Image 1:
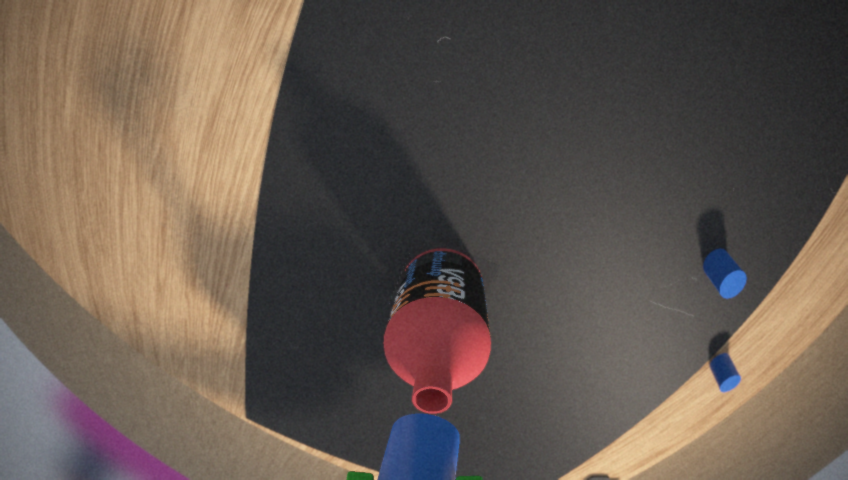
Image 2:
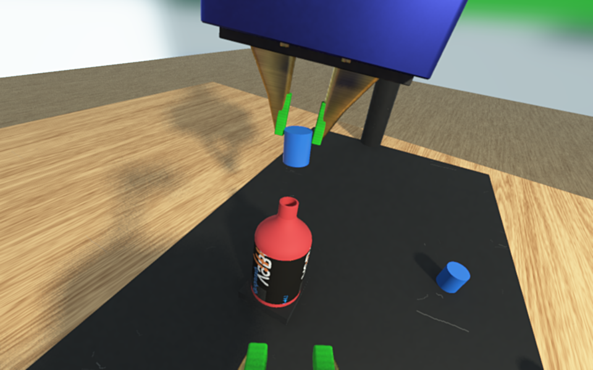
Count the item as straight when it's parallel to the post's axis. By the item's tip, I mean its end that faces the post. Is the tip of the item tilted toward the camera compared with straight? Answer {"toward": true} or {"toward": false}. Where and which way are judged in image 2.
{"toward": false}
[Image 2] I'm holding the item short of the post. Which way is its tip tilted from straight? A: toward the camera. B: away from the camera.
B
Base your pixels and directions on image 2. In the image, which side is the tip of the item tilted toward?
Right
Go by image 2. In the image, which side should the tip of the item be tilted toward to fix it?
Left
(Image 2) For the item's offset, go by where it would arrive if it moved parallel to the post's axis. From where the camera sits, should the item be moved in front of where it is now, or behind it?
in front
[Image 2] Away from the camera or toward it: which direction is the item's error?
Away from the camera.
